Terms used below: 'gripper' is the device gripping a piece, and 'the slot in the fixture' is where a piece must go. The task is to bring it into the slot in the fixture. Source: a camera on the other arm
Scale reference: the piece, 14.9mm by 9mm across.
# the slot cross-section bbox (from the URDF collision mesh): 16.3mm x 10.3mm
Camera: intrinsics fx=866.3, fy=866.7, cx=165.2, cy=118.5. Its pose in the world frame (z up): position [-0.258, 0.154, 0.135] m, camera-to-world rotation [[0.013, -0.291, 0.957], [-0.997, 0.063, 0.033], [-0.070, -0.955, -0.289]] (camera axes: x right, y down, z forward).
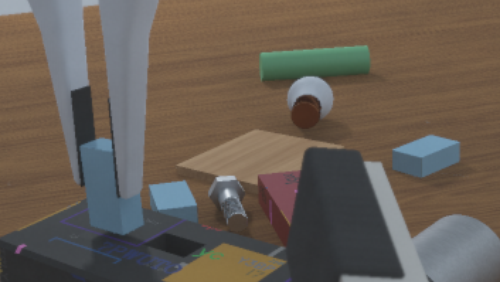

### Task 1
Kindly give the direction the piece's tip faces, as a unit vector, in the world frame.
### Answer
[-0.03, -0.03, -1.00]

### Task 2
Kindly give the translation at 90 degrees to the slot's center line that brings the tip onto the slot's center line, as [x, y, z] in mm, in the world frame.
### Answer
[-10.0, -17.8, 0.0]
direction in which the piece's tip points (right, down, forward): [0.10, 0.96, 0.26]
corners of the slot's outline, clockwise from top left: [143, 244], [165, 232], [206, 244], [184, 257]
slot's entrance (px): [174, 244]
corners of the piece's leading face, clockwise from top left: [90, 226], [111, 216], [144, 225], [123, 235]

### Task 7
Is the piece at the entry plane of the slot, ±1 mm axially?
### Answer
no
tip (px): [117, 225]

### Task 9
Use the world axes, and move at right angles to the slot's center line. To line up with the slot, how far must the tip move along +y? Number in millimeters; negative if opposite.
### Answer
-17.8

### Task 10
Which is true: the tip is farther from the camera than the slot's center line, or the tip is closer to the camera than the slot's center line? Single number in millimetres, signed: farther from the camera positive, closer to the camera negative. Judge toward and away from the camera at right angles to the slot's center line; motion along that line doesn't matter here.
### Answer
11.3
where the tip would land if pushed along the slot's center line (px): [117, 234]

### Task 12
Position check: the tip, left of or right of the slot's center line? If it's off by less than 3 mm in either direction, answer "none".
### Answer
left
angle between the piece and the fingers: 2°
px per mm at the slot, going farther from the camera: 1.4
